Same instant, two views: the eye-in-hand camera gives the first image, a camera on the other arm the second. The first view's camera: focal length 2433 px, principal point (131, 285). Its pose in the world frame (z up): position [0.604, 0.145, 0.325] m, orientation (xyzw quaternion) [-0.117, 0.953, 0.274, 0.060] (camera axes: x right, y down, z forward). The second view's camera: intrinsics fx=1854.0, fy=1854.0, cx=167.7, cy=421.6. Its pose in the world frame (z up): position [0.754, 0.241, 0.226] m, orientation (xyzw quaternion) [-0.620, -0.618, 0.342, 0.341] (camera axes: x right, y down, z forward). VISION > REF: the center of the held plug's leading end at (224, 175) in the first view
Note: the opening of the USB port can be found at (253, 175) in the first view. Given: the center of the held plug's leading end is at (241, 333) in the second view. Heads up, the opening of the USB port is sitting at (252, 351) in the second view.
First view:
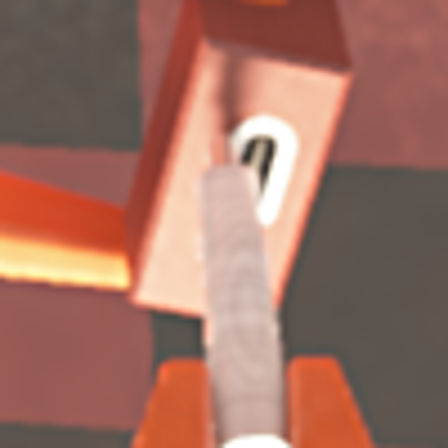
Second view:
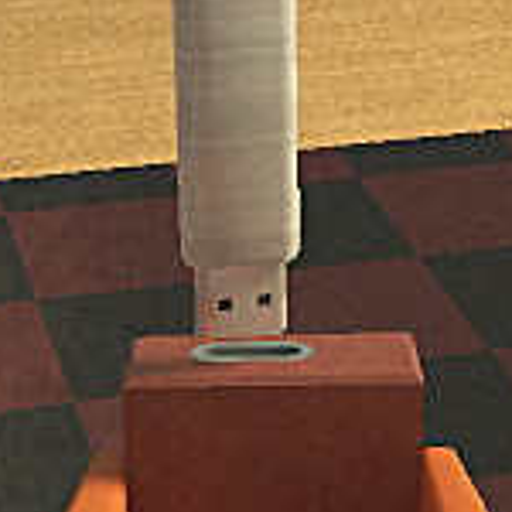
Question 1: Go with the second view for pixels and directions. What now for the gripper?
Turn the held plug 18.0° clockwise, as seen from its rear end. Shift the held plug 0.9 mm right and 3.0 mm farther from the camera. Then push it straight in.
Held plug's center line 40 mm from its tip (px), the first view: (252, 444)
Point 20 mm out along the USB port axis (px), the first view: (271, 297)
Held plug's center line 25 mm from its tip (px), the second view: (234, 55)
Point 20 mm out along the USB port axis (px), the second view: (248, 136)
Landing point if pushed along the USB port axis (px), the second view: (242, 362)
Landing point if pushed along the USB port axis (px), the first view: (222, 160)
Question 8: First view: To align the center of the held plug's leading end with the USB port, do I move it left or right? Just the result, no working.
Right
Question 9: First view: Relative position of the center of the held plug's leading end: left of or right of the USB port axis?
Left
